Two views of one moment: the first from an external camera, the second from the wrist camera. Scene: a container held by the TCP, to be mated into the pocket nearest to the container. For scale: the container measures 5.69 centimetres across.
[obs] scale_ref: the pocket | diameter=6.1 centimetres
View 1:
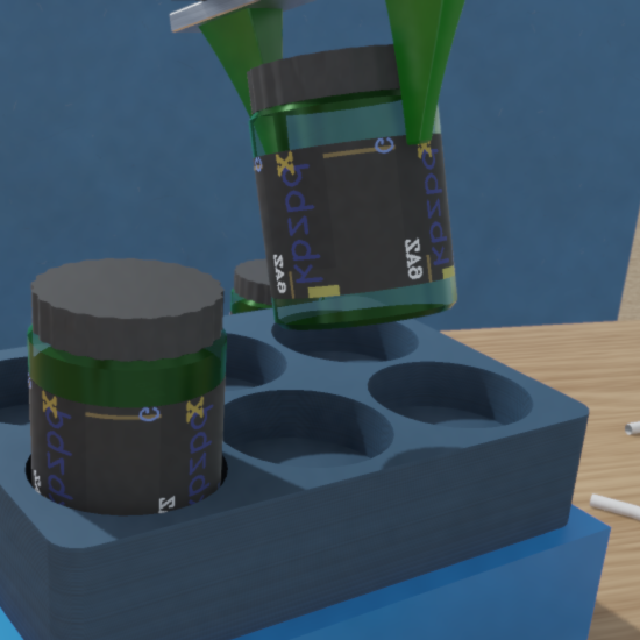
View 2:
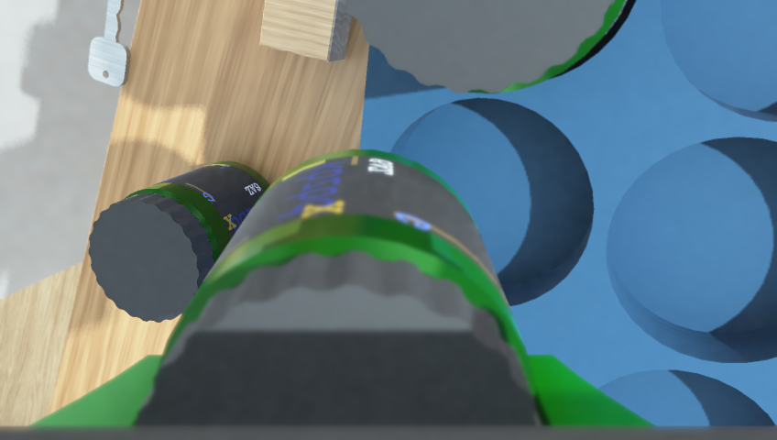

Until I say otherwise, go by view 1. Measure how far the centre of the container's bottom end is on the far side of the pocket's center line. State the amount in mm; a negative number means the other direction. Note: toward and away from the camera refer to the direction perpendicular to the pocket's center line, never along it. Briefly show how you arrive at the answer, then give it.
View 1: leading end at (366, 316), pocket at (303, 425)
View 2: leading end at (361, 267), pocket at (481, 207)
Let g be the gap along the axis, d the offset away from view 1's camera, and s the offset to the right in view 1
s ≈ 16.9 mm
In view 1 it looks 35.4 mm out along the axis: 0.91 g + 0.42 d - 0.01 s = 35.4
In view 2 it looks -14.0 mm across the axis (right is positive): 0.98 d - 0.19 s = -14.0
Solving: g = 44.2 mm, d = -11.0 mm
So: -11.0

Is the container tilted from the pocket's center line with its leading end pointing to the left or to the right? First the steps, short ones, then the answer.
Leading end at (366, 316)
50 mm back along its center line: (347, 151)
If it were straight, that would be at (382, 154)
The difference has a component of 34.8 px to the left
At about 3.37 px/mm, that's 34.8 / 3.37 = 10.3 mm
Its rear end leans asin(10.3 / 50) = 12° that way, so its leading end points to the right
So: Right

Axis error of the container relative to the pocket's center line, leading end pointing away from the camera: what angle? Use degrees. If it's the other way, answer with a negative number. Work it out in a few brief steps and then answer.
If it were straight, the container would be seen about 71° from end-on
It's seen about 84° from end-on
Its rear end leans 84 - 71 = 13° further from the camera, so its leading end points nearer to the camera
So: -13
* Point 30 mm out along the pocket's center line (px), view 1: (310, 342)
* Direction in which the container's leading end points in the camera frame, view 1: [0.13, 0.97, 0.18]
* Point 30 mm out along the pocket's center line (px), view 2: (457, 238)
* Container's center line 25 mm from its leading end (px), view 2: (356, 312)
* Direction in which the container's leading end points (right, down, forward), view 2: [0.00, -0.29, 0.96]
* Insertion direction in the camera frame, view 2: [0.31, -0.27, 0.91]
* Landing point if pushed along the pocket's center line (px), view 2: (413, 216)
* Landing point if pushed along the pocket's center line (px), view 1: (353, 444)

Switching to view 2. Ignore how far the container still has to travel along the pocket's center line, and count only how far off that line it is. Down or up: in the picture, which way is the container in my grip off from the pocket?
down
